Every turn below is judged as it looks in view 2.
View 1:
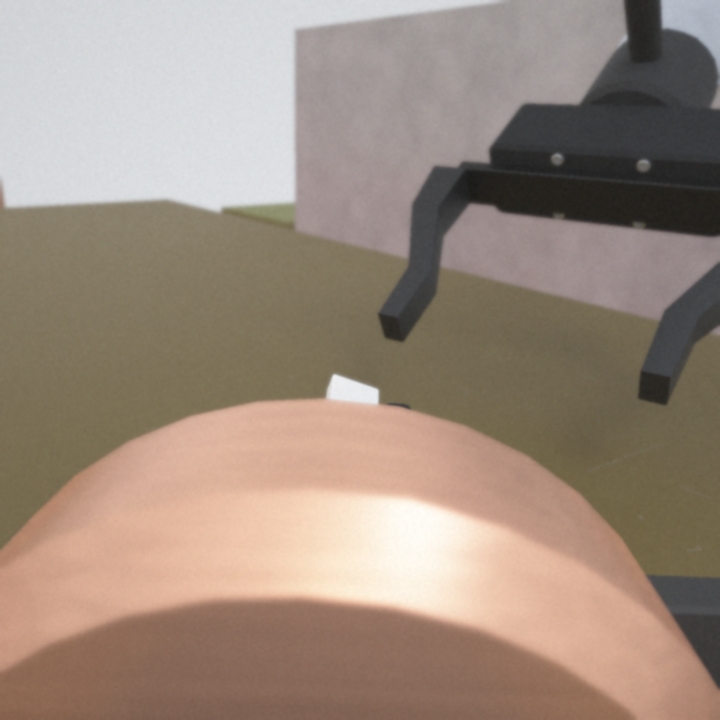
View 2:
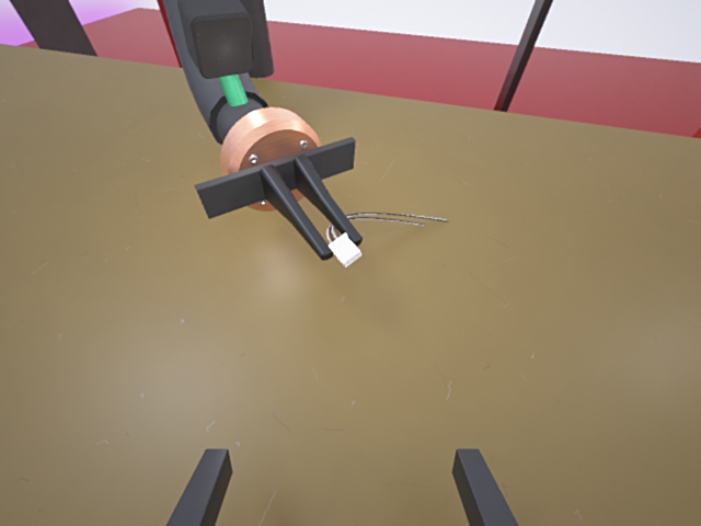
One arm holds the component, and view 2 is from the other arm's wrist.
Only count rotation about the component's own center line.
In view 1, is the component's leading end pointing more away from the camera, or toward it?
Away

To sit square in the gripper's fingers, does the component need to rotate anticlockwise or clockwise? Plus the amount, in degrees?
19° clockwise

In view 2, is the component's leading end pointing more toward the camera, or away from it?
Toward
